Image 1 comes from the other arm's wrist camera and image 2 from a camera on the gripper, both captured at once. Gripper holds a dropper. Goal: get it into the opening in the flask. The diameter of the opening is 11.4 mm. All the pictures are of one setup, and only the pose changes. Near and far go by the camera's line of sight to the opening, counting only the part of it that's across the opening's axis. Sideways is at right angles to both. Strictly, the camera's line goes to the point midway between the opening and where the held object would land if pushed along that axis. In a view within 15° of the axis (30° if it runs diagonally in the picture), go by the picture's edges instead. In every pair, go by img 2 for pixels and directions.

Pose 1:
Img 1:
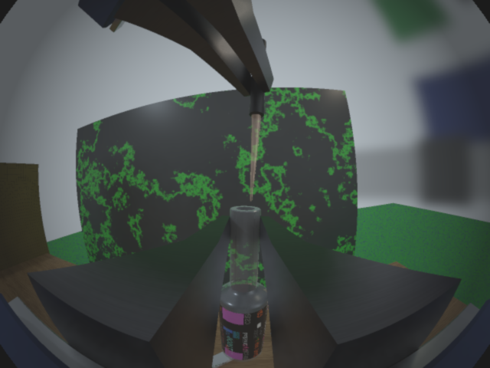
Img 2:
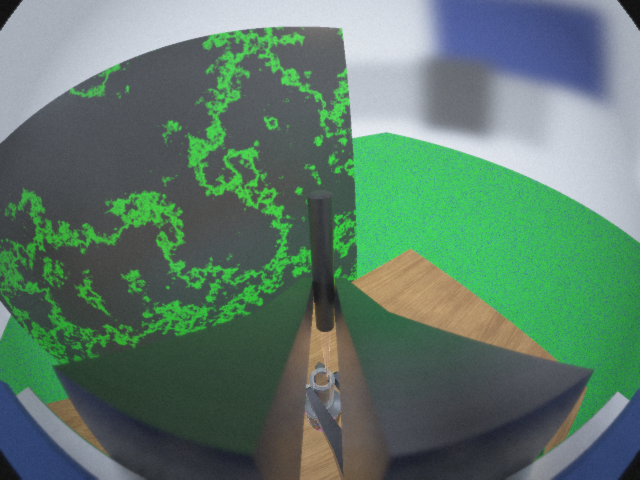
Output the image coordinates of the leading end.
(327, 376)

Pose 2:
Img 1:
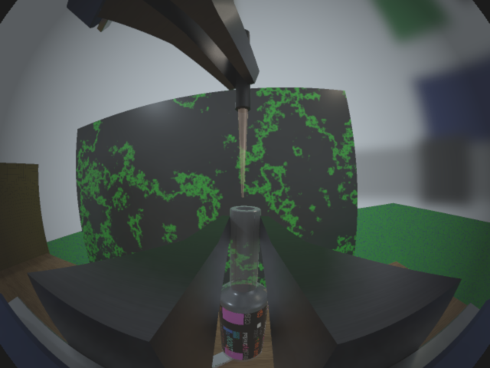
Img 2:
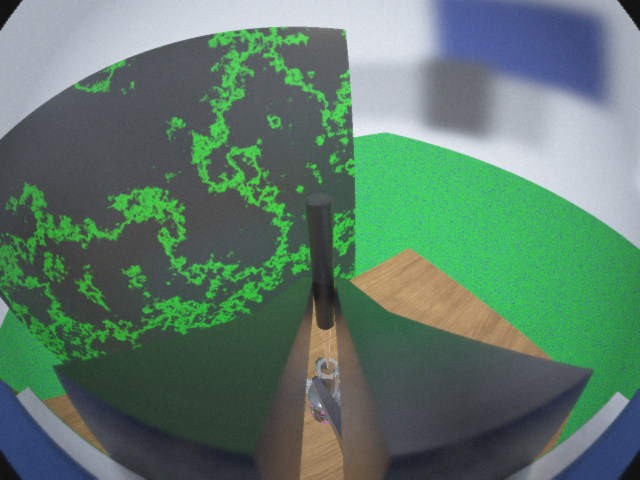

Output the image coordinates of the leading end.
(327, 367)

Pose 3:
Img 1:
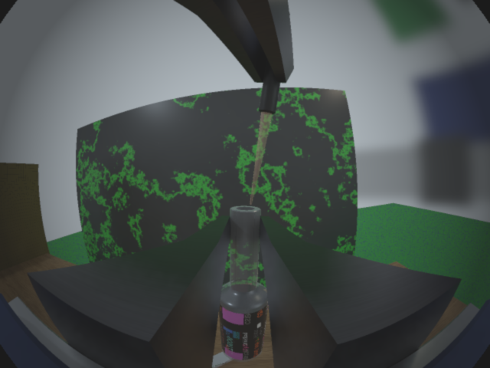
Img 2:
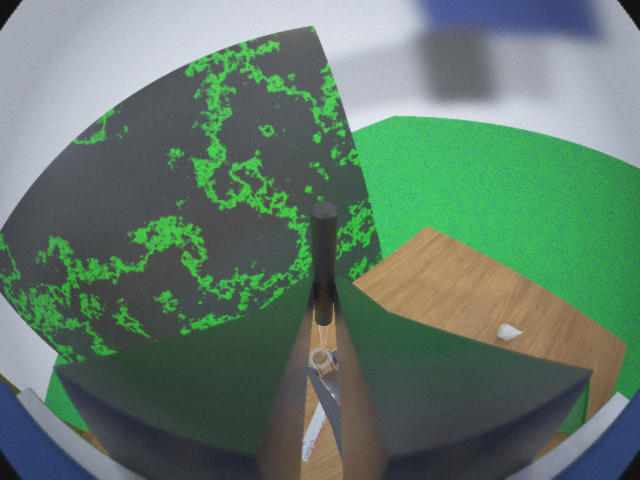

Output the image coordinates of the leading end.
(323, 354)

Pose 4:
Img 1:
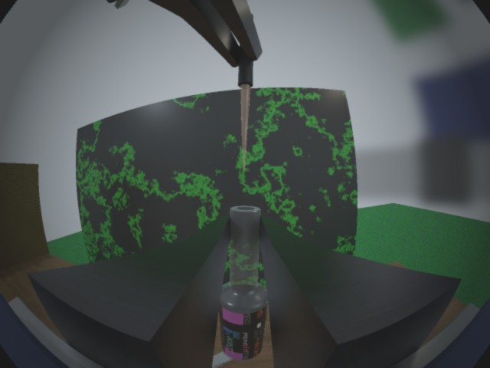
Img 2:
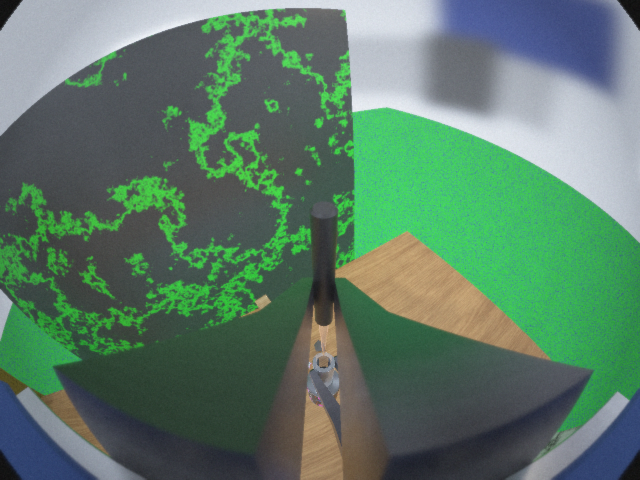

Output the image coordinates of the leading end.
(323, 354)

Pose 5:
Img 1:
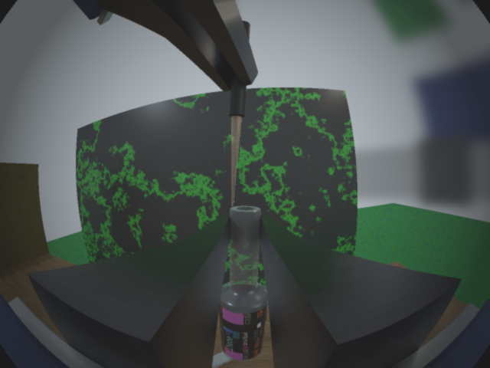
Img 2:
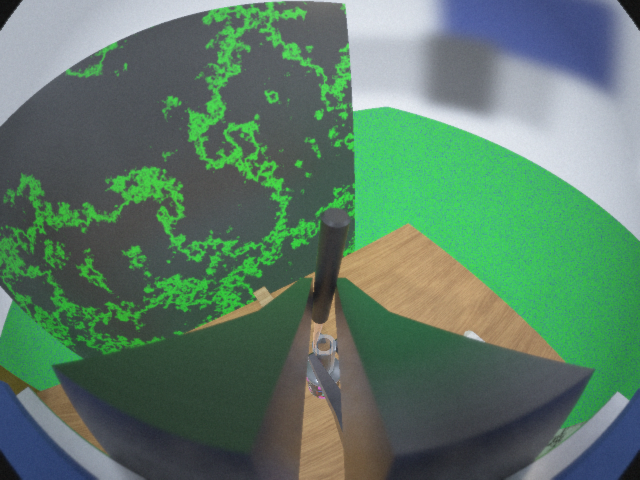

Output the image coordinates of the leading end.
(314, 347)
